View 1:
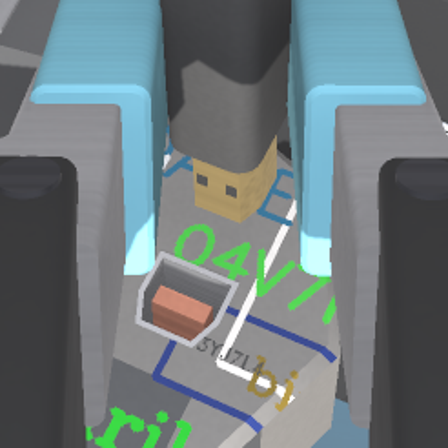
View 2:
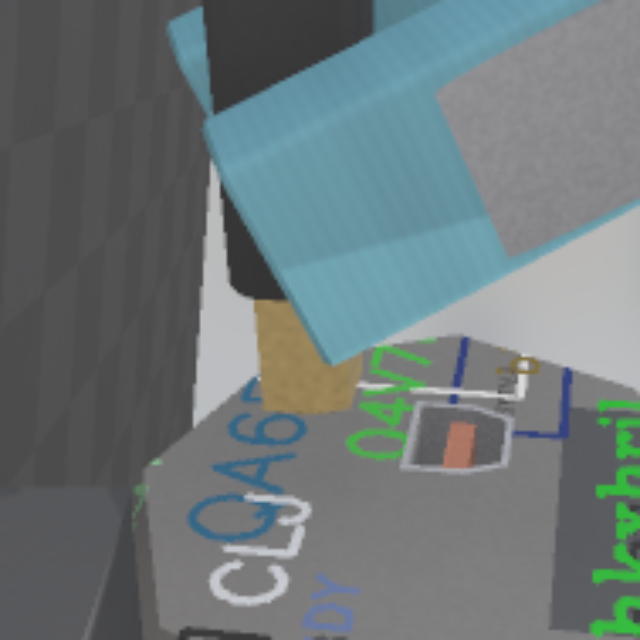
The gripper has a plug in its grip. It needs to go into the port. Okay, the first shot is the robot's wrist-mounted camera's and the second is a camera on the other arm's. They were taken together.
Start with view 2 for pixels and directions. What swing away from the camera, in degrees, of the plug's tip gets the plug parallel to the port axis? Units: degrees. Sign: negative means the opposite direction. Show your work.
Tip at (315, 388)
30 mm back along its center line: (294, 72)
If it were straight, that would be at (297, 70)
The difference has a component of 2.7 px closer to the camera
At about 4.7 px/mm, that's 2.7 / 4.7 = 0.6 mm
Its tail end leans asin(0.6 / 30) = 1° that way, so its tip points farther from the camera
Final answer: -1
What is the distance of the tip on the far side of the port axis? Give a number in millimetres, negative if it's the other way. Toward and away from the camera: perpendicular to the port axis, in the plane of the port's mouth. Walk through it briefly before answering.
View 2: tip at (315, 388), port at (459, 437)
View 1: tip at (231, 190), port at (181, 300)
Let g be the gap along the axis, d the offset away from view 2's camera, and s the offset to the right in view 2
s ≈ -12.4 mm
In view 2 it looks 4.2 mm out along the axis: 0.8 g + 0.6 d + 0.04 s = 4.2
In view 1 it looks 6.2 mm across the axis (right is positive): 0.95 d - 0.31 s = 6.2
Solving: g = 4.0 mm, d = 2.5 mm
Final answer: 2.5
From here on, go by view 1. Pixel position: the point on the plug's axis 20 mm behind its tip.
(228, 76)
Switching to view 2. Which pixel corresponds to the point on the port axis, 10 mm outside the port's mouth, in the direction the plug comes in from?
(459, 341)
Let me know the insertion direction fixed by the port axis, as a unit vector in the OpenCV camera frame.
[0.02, 0.91, 0.42]
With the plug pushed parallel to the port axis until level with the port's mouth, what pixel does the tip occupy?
(317, 425)
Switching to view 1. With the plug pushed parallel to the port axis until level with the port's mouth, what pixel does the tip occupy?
(231, 210)
